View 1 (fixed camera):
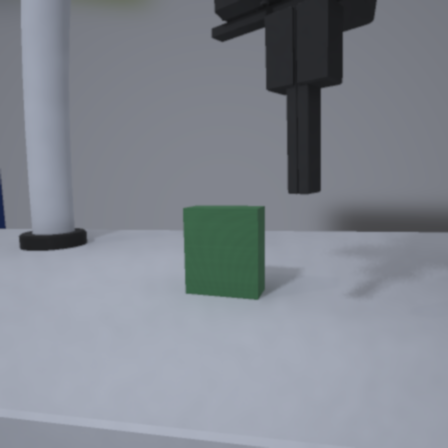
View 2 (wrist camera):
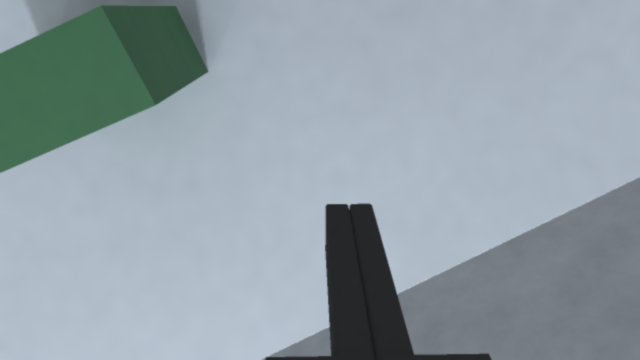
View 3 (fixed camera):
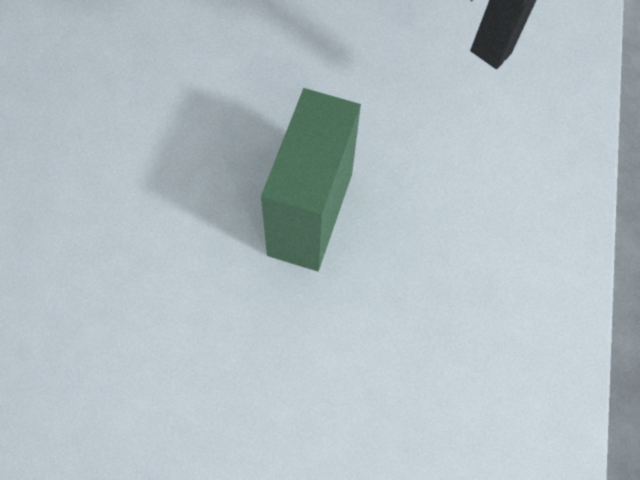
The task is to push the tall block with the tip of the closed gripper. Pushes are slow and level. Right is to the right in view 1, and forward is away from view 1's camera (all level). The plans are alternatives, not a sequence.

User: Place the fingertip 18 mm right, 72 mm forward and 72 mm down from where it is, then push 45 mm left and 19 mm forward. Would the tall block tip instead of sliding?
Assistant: No

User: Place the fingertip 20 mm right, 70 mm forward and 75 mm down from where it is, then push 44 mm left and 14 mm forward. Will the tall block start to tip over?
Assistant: No.
